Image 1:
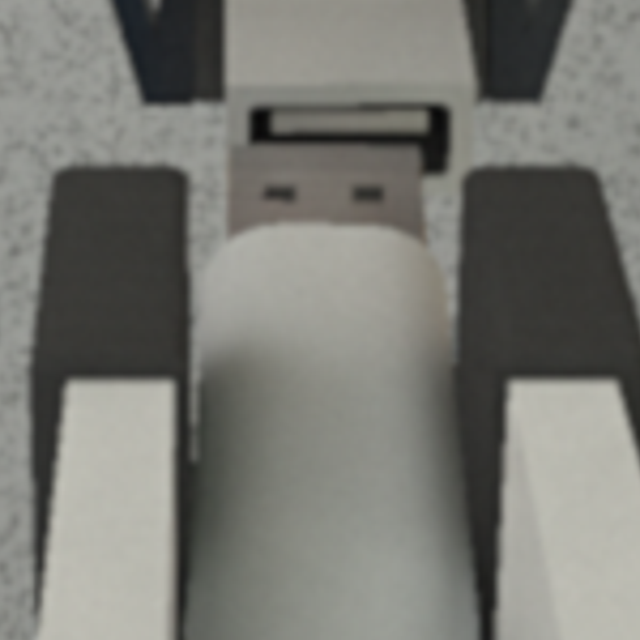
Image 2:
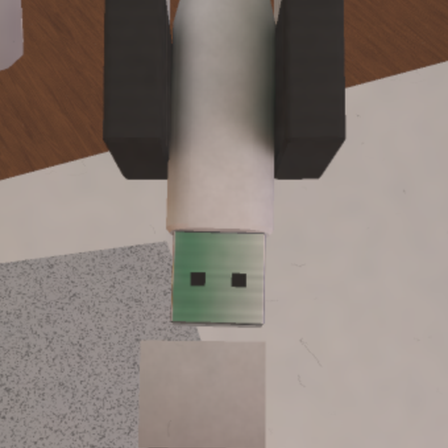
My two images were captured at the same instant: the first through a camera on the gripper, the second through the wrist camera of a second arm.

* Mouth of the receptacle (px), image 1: (349, 140)
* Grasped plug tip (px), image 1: (321, 174)
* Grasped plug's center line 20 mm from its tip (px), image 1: (325, 369)
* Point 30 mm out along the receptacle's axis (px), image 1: (370, 426)
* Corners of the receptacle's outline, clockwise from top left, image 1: (247, 103), (452, 103), (450, 176), (248, 177)
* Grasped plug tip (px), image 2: (217, 325)
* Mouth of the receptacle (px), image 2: (203, 341)
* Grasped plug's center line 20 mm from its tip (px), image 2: (220, 175)
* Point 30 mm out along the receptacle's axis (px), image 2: (205, 113)
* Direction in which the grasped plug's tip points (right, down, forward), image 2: [-0.03, 0.98, -0.17]
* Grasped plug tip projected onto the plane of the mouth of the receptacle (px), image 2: (217, 342)
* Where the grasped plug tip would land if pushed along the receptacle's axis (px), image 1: (320, 156)

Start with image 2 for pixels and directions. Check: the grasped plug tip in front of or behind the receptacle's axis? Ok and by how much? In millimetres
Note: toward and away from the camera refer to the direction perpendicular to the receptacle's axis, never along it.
1.2 mm behind

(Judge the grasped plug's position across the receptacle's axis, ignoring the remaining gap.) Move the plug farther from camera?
No

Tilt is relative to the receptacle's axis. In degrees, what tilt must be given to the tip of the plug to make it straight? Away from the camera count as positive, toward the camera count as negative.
+2°

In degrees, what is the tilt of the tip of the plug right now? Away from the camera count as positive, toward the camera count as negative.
-2°

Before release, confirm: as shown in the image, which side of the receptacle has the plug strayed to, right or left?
Right

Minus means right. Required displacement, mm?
1.8 mm

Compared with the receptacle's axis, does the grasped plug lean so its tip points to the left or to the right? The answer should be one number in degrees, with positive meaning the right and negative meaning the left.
-1

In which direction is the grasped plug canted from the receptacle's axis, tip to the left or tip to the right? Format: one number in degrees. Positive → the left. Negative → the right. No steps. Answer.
1

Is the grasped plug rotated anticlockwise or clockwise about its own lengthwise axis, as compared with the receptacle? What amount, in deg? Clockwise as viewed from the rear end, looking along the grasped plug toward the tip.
1° clockwise

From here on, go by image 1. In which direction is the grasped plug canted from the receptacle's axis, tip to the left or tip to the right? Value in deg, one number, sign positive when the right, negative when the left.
1

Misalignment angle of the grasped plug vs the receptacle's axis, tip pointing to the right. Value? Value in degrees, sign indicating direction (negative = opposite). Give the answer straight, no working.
1

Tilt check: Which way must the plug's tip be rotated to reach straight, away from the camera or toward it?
The tip must be rotated 2° away from the camera.
